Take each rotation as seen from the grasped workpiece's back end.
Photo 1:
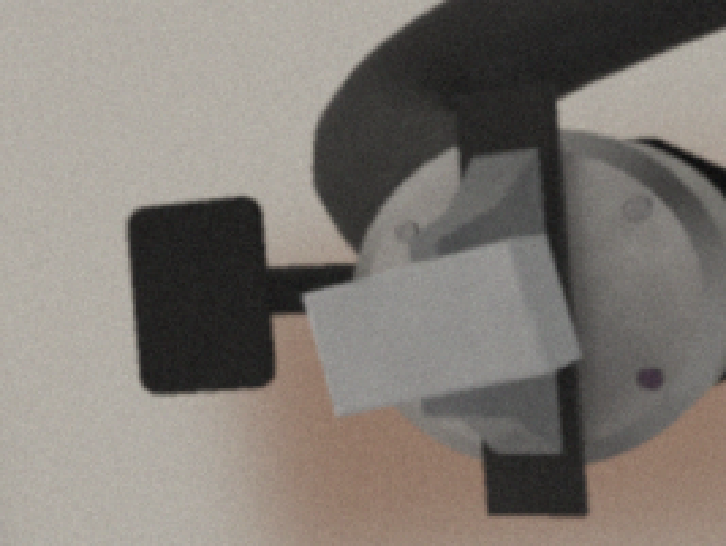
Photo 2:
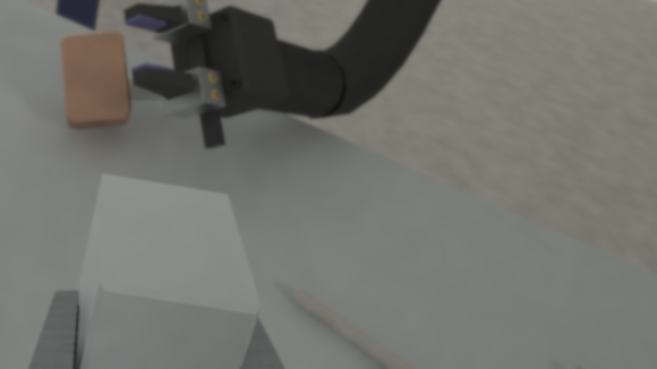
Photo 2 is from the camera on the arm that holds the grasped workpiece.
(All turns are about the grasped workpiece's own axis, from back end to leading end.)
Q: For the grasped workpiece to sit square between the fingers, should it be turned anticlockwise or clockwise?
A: anticlockwise
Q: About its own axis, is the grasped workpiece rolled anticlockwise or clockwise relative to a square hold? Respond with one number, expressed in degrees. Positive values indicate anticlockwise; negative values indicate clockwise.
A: -10.8
